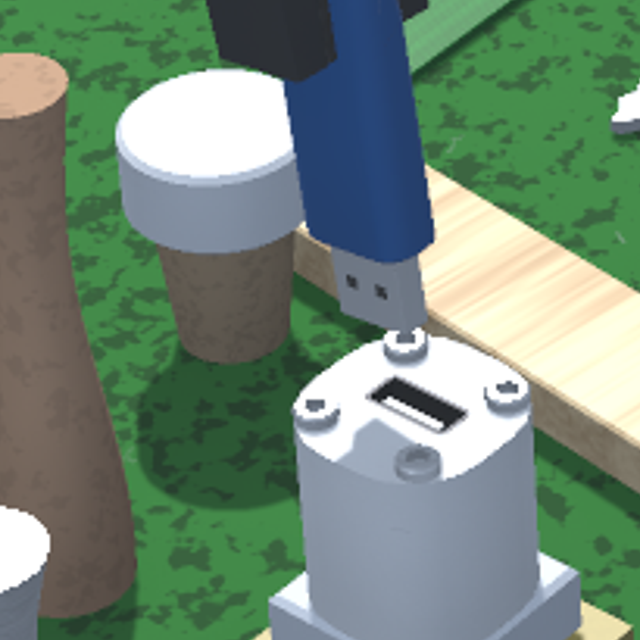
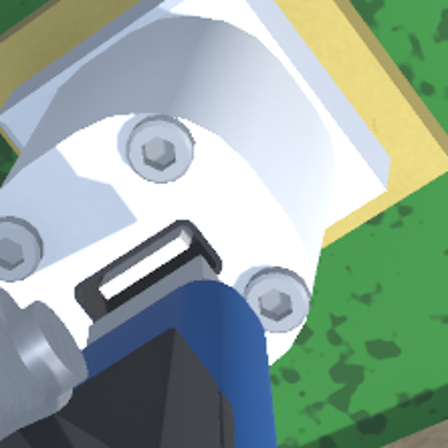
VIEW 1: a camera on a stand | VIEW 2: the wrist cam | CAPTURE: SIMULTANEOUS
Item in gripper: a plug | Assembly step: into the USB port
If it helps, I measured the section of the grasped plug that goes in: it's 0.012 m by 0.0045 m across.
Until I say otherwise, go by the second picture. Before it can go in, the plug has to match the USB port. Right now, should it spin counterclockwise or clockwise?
counterclockwise
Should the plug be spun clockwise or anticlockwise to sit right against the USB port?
anticlockwise
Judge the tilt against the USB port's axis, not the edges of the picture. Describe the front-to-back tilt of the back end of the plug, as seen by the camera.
Leaning toward the camera
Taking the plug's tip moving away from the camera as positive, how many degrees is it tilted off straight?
6°
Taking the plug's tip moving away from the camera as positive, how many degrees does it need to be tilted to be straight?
-6°
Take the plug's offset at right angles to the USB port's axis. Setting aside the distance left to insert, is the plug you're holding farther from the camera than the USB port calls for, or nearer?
Nearer
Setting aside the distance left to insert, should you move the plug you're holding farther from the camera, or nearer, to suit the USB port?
Farther
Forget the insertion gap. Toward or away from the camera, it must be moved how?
Away from the camera
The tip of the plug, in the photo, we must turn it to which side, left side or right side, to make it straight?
right
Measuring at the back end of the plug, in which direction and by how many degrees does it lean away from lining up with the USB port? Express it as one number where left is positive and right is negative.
-7°
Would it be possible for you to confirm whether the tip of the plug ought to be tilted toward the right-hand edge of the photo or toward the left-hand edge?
It ought to be tilted toward the right-hand edge.
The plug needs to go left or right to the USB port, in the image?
Left
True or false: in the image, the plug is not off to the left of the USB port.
True
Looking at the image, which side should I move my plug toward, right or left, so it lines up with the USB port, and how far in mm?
Left, 1.8 mm
